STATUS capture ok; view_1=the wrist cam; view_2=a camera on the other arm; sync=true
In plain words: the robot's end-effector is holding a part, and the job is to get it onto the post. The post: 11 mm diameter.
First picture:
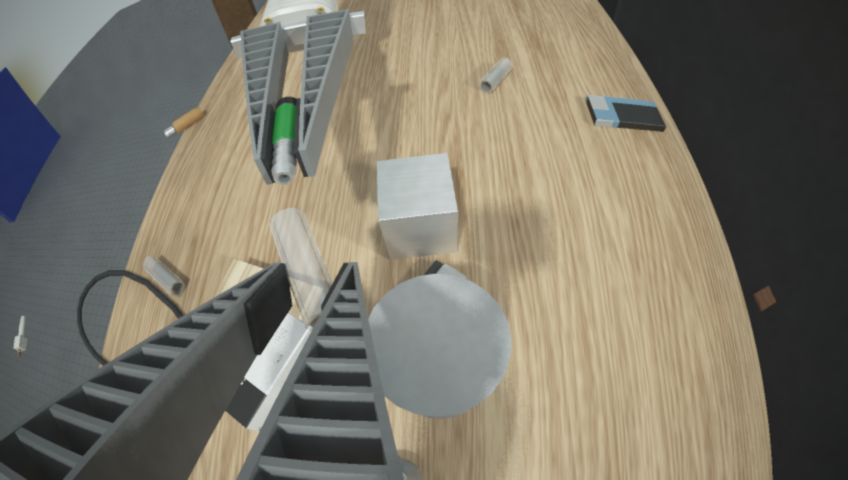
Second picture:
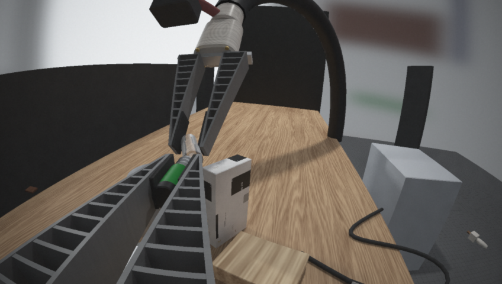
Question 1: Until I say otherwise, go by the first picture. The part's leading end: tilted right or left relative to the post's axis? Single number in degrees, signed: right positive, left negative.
-16

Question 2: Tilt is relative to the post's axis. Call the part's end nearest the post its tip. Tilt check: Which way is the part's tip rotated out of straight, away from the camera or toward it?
The tip is rotated 7° away from the camera.

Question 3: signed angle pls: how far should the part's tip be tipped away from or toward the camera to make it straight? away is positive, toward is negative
-7°

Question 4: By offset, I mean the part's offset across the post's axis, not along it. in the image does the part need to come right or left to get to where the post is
left

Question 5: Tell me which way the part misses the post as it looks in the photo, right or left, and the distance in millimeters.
Right, 2 millimeters

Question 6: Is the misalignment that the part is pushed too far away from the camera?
Yes

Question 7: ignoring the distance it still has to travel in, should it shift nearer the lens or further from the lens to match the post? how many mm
nearer the lens, 5 mm
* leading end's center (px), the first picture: [287, 220]
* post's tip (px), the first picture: [283, 178]
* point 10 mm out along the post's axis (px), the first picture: [283, 197]
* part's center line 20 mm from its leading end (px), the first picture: [301, 259]
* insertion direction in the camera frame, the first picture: [-0.18, -0.86, 0.48]
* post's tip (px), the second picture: [187, 161]
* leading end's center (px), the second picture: [193, 160]
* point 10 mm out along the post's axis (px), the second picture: [190, 156]
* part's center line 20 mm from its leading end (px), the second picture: [191, 151]
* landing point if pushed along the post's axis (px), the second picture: [187, 169]
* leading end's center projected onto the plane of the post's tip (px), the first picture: [288, 186]
